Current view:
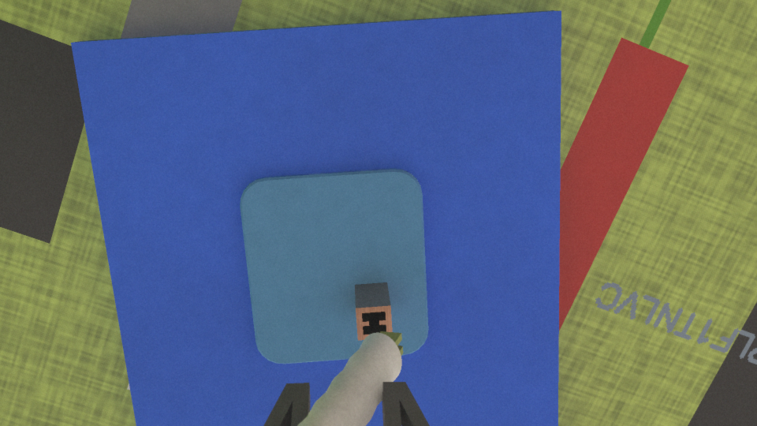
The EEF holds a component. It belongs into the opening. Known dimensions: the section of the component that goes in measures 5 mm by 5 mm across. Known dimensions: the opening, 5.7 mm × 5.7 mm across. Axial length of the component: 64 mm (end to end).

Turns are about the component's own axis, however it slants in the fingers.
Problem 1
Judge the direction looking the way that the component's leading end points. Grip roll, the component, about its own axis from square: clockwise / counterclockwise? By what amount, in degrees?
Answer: counterclockwise, 6°

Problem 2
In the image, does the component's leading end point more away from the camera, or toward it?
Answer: away
